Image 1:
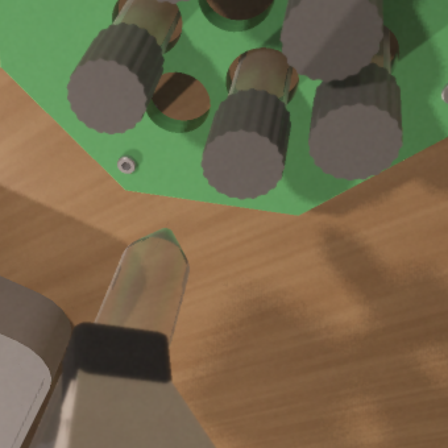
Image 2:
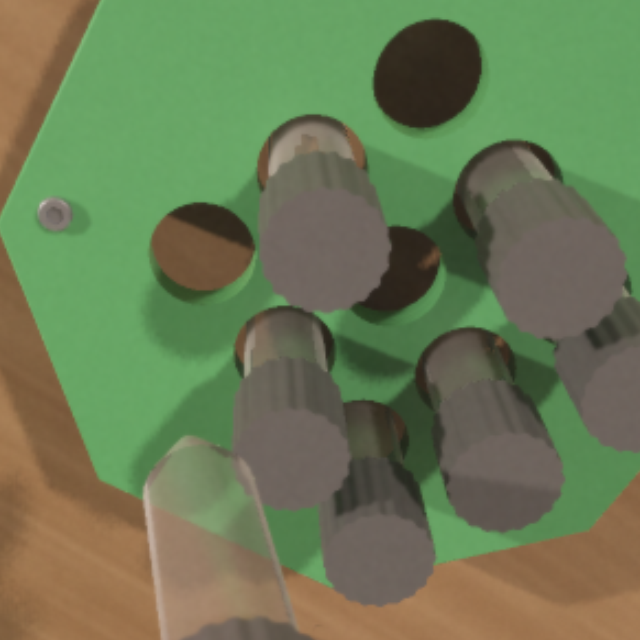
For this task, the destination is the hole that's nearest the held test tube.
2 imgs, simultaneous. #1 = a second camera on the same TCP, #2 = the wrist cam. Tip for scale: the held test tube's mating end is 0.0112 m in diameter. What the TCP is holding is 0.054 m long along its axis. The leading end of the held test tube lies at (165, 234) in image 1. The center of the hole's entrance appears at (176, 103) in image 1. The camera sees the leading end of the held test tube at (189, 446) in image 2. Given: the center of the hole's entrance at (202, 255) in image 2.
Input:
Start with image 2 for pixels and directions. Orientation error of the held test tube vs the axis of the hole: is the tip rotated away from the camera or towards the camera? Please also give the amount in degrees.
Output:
away, 2°
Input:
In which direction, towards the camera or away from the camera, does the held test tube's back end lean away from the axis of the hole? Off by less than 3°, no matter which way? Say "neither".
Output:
neither
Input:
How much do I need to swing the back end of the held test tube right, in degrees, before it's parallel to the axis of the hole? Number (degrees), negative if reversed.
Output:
-8
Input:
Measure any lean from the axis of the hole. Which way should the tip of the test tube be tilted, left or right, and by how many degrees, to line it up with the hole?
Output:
Right, 8 degrees
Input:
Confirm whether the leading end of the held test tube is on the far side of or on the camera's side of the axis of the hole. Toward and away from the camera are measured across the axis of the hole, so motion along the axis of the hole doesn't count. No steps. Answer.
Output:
far side
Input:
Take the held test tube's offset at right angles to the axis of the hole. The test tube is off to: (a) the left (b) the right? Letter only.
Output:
b
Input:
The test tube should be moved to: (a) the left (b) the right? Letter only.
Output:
a
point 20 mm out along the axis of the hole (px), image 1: (156, 154)
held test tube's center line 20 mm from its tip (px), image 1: (142, 303)
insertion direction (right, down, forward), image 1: [0.28, -0.67, 0.68]
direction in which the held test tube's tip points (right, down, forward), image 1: [0.26, -0.57, 0.78]
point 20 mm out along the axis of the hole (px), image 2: (196, 313)
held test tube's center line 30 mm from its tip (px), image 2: (224, 612)
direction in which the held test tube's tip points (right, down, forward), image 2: [-0.14, -0.50, 0.85]
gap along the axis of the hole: 41 mm
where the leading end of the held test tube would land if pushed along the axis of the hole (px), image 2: (202, 300)
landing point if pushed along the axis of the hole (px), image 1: (205, 114)
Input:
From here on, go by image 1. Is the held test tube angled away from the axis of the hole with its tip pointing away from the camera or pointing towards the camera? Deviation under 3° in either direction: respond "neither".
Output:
away
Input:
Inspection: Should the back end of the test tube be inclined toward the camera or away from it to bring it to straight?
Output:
The back end should be inclined 8° away from the camera.
